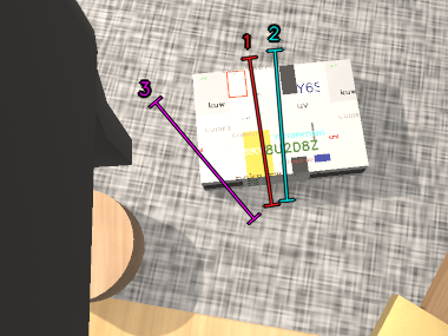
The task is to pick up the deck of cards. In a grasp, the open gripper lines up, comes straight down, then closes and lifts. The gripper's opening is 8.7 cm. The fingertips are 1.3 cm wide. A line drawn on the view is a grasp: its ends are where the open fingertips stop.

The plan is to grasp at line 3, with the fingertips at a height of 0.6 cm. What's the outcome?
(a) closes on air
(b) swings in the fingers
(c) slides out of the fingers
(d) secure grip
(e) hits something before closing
c
